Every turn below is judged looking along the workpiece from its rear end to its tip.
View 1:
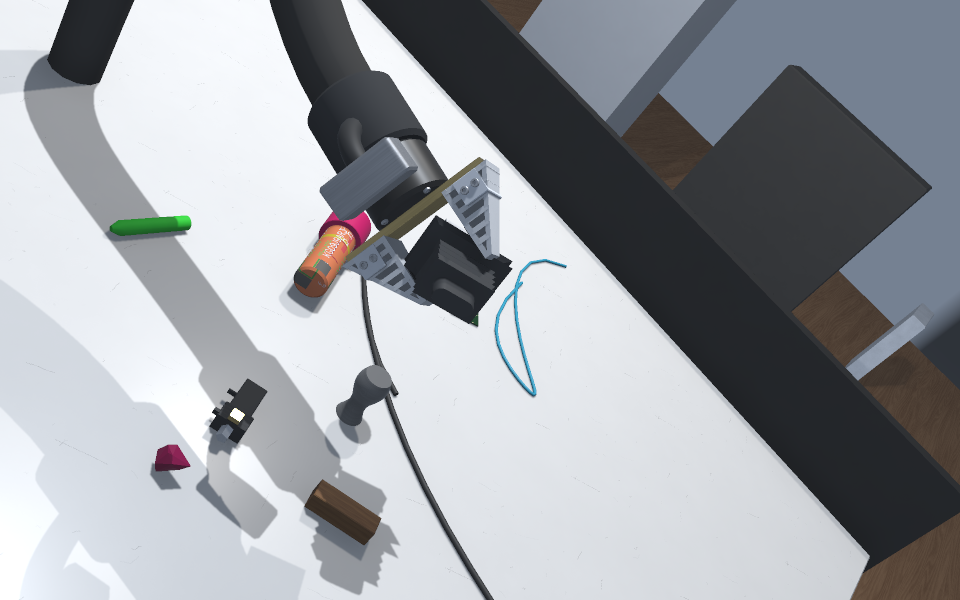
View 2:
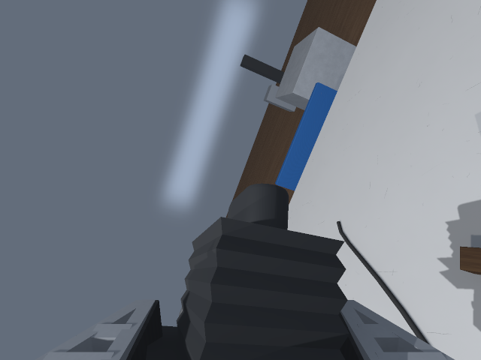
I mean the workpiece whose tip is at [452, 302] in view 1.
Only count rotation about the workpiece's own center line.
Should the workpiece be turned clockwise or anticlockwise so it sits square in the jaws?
Anticlockwise
